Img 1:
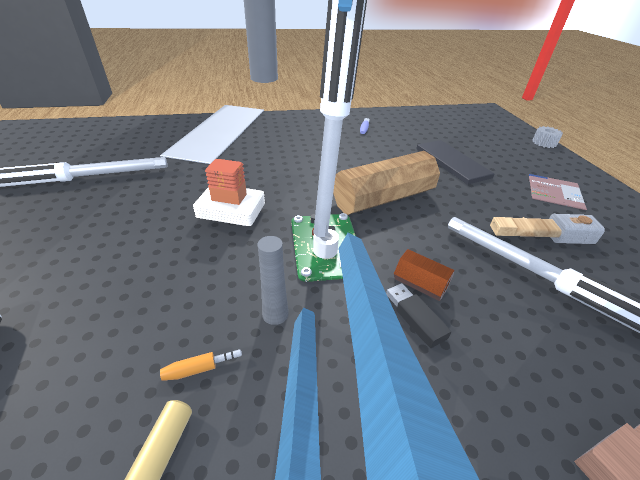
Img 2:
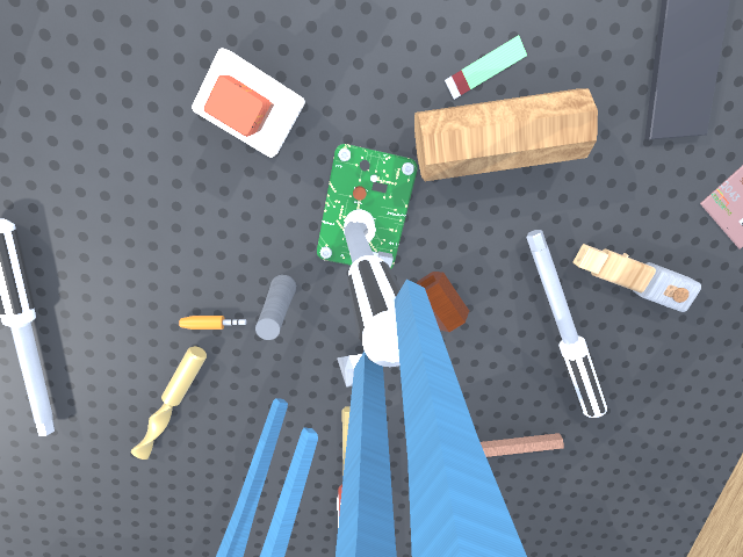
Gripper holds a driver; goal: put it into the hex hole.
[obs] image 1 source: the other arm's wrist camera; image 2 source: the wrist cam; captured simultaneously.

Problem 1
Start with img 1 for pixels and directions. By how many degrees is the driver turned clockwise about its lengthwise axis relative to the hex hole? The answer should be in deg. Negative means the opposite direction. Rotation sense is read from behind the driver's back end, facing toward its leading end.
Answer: 3
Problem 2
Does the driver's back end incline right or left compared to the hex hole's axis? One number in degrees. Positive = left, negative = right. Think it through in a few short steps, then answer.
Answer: Leading end at (320, 234)
50 mm back along its center line: (328, 165)
If it were straight, that would be at (323, 167)
The difference has a component of 4.8 px right
At about 1.71 px/mm, that's 4.8 / 1.71 = 2.8 mm
Its back end leans asin(2.8 / 50) = 3° that way, so its leading end points left
Answer: -3
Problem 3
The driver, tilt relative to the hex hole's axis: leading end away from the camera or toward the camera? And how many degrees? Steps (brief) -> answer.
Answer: If it were straight, the driver would be seen about 50° from end-on
It's seen about 55° from end-on
Its back end leans 55 - 50 = 5° away from the camera, so its leading end points toward the camera
Answer: 5° toward
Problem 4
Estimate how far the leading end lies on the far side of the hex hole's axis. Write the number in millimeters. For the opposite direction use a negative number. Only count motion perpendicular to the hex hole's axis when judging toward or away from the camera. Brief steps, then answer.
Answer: Img 1: leading end at (320, 234), hex hole at (326, 236)
Img 2: leading end at (352, 229), hex hole at (359, 230)
Let g be the gap along the axis, d the offset away from img 1's camera, and s the offset to the right in img 1
s ≈ -4.0 mm
In img 1 it looks 1.4 mm out along the axis: 0.77 g + 0.64 d + 0.01 s = 1.4
In img 2 it looks -0.5 mm out along the axis: 0.27 g - 0.88 d + 0.39 s = -0.5
Solving: g = 2.3 mm, d = -0.5 mm
Answer: -0.5
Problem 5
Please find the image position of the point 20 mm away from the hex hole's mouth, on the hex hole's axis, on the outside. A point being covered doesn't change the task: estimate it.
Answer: (327, 212)
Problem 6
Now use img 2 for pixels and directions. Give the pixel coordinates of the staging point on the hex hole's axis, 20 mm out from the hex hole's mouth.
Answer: (360, 240)
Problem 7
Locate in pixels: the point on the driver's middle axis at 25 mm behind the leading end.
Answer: (356, 240)
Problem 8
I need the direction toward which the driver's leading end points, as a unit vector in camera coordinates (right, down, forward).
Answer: [-0.13, -0.30, 0.94]
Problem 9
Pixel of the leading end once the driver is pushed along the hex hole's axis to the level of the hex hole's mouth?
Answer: (352, 228)
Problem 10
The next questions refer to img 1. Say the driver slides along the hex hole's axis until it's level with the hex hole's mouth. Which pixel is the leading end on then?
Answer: (320, 236)
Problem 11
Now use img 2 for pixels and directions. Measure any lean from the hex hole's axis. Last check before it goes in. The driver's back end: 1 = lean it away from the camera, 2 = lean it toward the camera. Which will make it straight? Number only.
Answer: 1
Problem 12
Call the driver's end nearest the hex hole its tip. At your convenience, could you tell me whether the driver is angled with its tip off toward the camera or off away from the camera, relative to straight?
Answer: Away
